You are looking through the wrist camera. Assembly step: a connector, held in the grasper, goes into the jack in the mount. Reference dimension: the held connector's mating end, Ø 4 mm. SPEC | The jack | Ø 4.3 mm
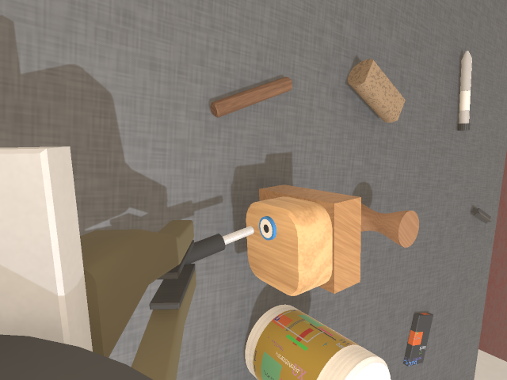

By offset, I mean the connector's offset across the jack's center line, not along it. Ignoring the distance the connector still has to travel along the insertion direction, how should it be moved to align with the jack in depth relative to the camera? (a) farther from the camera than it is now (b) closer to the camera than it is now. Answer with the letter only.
b
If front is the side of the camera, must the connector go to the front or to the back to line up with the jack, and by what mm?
To the front, 3.4 mm.
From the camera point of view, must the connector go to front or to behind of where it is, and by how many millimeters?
To front, 3.4 mm
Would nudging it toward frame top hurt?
Yes
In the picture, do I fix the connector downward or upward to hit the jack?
Fix it downward in the picture.
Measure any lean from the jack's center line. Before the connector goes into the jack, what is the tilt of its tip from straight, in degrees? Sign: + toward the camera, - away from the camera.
+2°
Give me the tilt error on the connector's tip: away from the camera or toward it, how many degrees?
Toward the camera, 2°
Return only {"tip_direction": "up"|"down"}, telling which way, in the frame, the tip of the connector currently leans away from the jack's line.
{"tip_direction": "up"}
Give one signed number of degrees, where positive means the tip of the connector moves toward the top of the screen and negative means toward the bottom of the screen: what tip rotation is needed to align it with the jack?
-6
